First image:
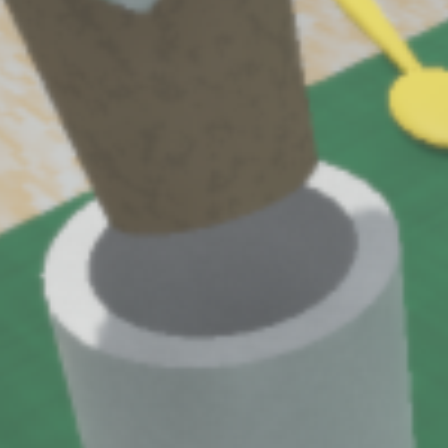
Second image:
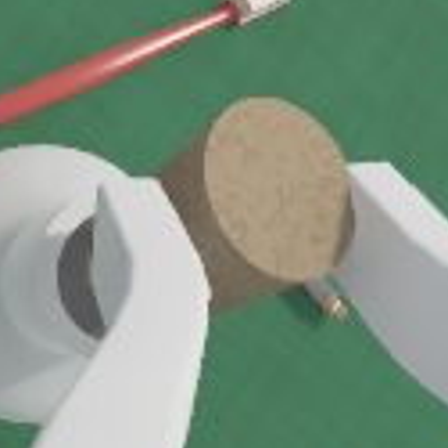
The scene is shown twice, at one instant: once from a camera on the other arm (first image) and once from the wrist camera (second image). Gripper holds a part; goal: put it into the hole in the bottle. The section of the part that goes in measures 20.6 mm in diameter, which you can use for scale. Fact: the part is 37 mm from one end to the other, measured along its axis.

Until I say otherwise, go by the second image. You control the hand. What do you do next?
Swing the part's tail end 11.4 deg toward the bottom of the picture and 12.7 deg toward the viewer, pivoting on its tip. Then guide it straight in.
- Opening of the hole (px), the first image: (223, 250)
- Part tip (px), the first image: (212, 188)
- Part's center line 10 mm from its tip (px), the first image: (175, 66)
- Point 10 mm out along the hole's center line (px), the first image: (207, 145)
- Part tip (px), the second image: (136, 272)
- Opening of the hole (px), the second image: (123, 275)
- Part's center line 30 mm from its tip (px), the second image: (250, 206)
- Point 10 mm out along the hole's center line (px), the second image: (143, 273)
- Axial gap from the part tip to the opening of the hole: 5.9 mm
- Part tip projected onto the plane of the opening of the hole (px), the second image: (125, 274)
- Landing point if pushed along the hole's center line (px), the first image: (222, 248)

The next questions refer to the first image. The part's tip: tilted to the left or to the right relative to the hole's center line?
Right

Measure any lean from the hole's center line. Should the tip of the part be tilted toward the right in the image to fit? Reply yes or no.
no
